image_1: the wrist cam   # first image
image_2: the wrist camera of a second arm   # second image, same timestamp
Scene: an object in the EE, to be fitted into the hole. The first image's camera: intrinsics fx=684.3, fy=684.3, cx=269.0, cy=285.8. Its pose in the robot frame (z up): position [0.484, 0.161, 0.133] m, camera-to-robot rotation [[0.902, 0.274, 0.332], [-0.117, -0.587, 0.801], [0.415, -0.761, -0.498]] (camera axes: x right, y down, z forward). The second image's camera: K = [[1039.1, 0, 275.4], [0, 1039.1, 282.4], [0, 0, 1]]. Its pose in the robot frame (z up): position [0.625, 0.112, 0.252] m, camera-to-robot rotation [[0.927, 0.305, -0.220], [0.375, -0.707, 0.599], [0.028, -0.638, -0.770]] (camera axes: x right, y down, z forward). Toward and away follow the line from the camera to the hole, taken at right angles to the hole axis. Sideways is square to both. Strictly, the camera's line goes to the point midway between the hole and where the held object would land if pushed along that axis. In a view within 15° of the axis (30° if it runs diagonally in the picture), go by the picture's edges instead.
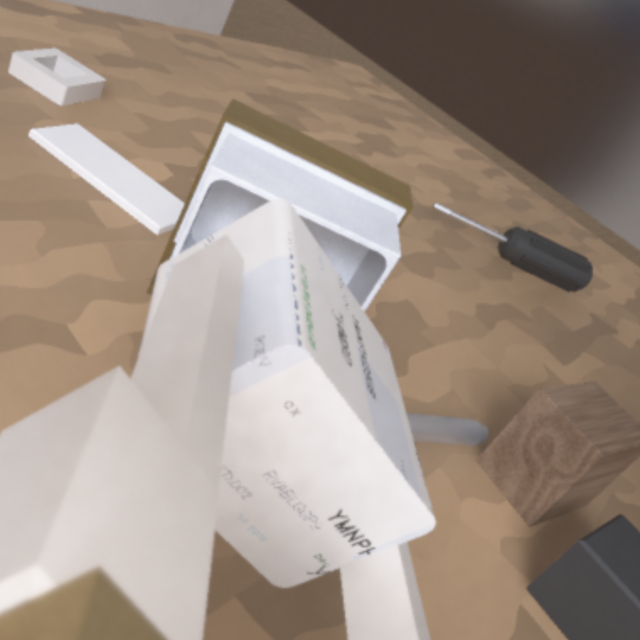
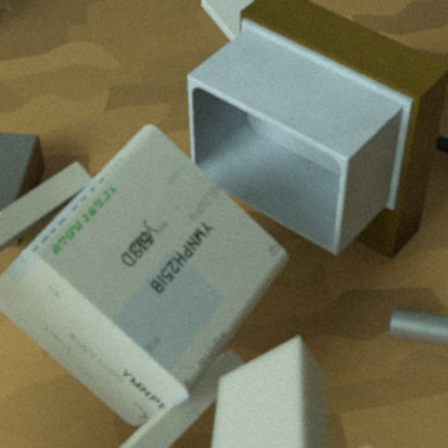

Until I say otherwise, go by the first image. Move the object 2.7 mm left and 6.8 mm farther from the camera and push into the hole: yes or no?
No. Tilt the object's back end 8° left, pivoting on its leading end. Roll it 33° counterclockwise, as seen from its back end. Then make that move, and push it straight in.
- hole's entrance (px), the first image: (276, 269)
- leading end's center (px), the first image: (278, 314)
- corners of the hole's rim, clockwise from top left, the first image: (214, 173), (392, 258), (330, 354), (166, 280)
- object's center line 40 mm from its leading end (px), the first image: (285, 444)
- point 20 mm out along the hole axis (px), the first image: (267, 308)
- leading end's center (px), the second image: (192, 215)
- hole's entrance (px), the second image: (263, 167)
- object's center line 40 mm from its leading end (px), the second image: (105, 318)
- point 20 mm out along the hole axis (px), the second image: (219, 207)
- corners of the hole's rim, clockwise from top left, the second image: (191, 82), (342, 161), (332, 250), (195, 172)
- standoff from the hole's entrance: 32.0 mm
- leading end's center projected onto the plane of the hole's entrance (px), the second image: (265, 150)
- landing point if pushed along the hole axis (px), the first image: (290, 250)

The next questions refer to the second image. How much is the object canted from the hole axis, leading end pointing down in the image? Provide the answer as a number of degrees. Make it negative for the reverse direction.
-6

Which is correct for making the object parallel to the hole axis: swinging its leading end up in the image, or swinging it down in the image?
down

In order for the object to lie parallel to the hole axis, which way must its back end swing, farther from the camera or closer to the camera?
farther

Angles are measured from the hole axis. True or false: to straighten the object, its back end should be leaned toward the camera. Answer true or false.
false
